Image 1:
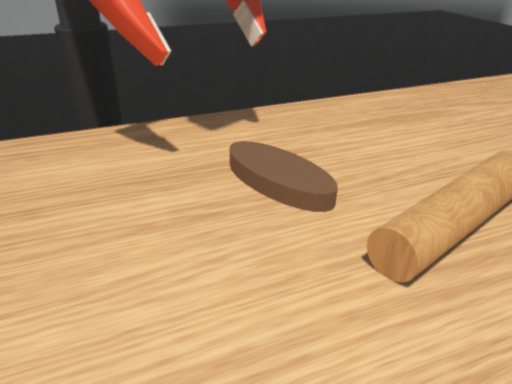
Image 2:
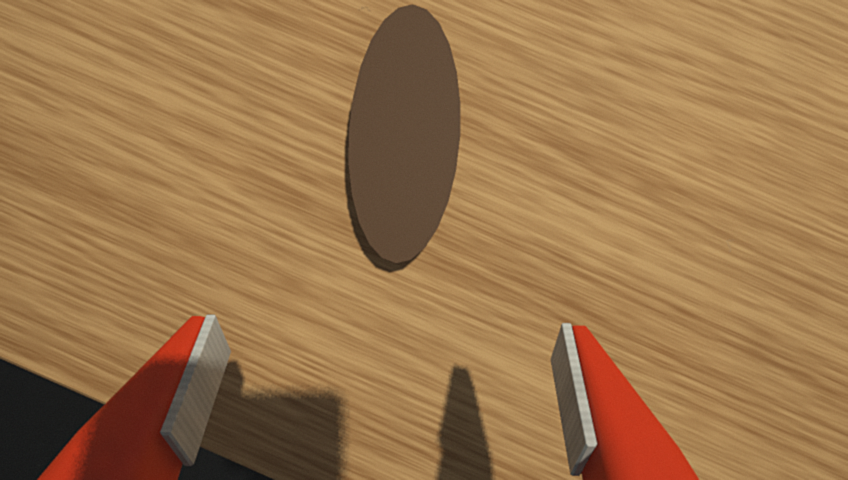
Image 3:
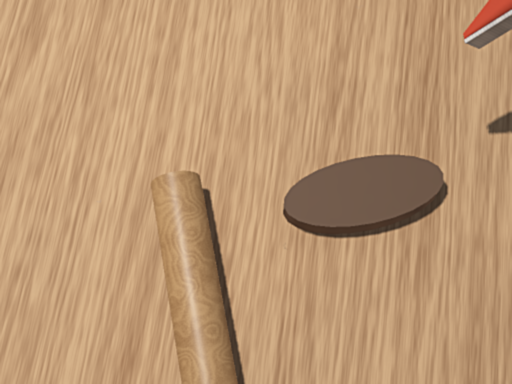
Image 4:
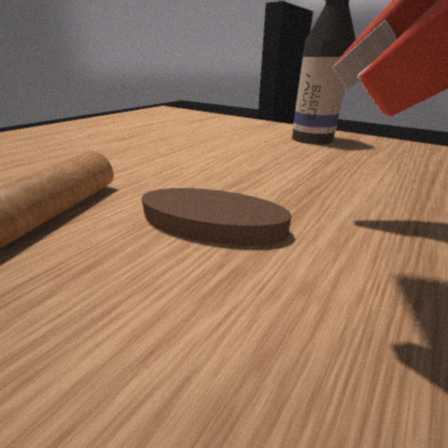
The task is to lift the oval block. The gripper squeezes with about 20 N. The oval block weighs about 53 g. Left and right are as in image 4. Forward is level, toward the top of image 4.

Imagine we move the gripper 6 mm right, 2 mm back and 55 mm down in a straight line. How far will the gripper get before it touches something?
All the way
